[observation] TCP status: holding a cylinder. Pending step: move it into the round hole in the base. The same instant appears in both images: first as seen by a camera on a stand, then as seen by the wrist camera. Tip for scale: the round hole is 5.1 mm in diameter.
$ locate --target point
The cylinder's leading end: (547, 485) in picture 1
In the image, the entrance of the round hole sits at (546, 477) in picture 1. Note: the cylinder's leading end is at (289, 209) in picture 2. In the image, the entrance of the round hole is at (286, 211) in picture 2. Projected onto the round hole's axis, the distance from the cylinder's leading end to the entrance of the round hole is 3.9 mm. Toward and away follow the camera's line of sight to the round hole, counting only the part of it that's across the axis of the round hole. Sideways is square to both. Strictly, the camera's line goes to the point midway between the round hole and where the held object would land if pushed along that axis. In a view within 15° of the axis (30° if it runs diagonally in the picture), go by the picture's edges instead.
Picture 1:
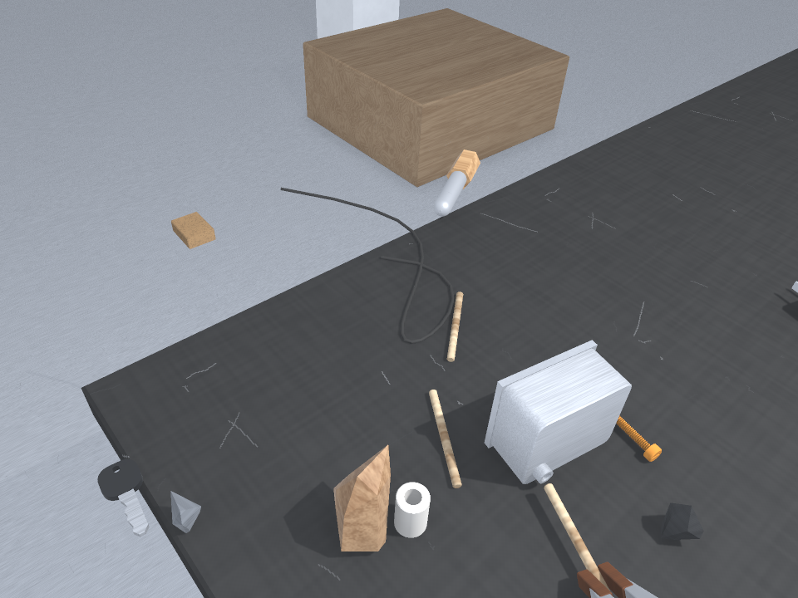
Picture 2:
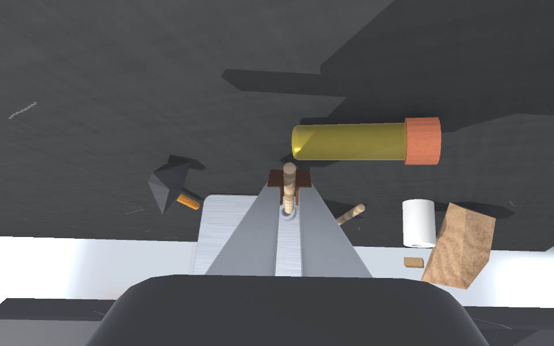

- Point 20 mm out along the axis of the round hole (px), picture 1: (571, 508)
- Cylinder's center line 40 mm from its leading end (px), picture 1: (587, 559)
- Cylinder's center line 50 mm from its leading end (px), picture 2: (289, 179)
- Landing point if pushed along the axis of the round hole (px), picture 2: (290, 211)
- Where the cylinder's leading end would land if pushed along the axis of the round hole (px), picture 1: (542, 479)

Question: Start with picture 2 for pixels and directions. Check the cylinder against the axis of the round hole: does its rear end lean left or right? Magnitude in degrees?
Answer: Right, 12°
